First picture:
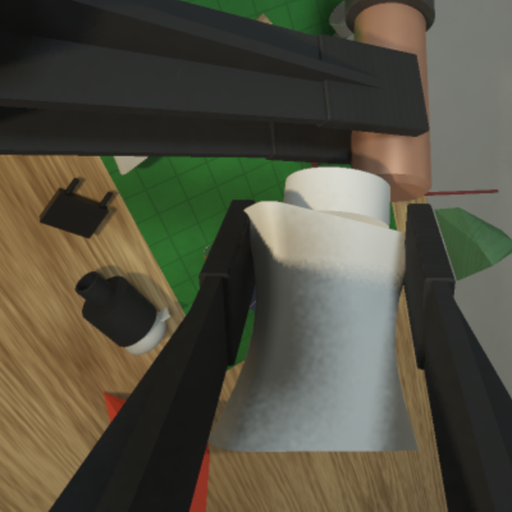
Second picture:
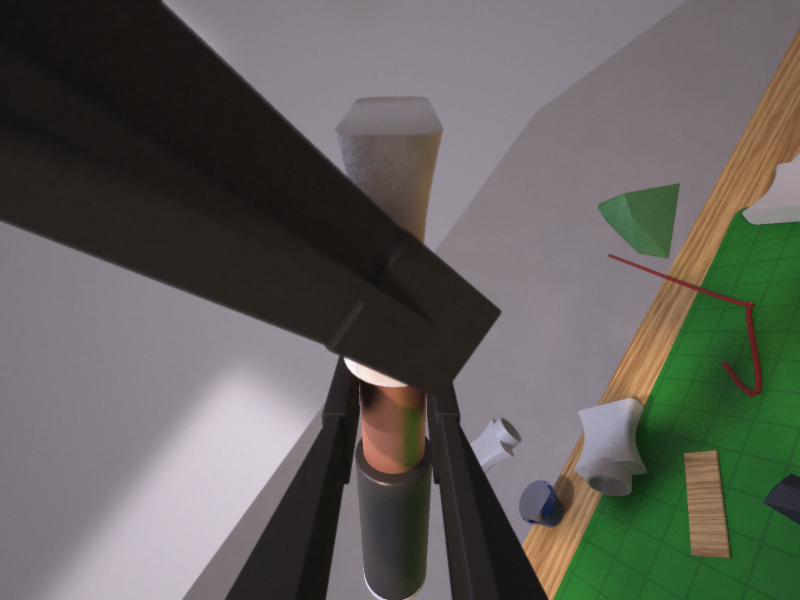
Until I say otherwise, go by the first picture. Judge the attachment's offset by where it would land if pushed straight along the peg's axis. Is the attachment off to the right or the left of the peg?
It's off to the left.
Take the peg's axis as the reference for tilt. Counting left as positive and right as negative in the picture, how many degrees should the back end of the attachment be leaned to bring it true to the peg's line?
-2°
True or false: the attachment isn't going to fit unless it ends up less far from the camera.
False
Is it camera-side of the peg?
Yes.
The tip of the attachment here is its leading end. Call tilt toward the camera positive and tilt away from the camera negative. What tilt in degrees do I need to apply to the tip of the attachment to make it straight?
+2°
